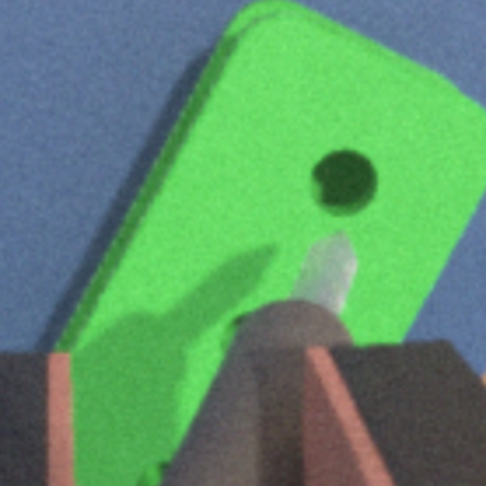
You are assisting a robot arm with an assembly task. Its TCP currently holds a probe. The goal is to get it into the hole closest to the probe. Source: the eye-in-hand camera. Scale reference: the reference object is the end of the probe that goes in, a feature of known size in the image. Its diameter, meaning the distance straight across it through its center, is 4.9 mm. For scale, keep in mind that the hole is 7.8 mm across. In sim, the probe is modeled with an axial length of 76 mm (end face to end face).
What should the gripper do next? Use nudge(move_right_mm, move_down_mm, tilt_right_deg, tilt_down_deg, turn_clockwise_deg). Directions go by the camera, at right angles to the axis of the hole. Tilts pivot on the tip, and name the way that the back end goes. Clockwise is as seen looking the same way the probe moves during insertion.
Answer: nudge(2.2, -0.9, 14, -9, 0)
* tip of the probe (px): [342, 232]
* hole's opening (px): [343, 183]
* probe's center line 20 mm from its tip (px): [309, 318]
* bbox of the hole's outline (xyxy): [309, 149, 378, 217]
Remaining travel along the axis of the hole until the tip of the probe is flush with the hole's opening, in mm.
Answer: Hard to tell from nearly end-on: about 12 to 30 mm. A look from the side would settle it.
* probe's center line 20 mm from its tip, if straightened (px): [368, 287]
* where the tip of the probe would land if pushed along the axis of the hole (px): [323, 191]
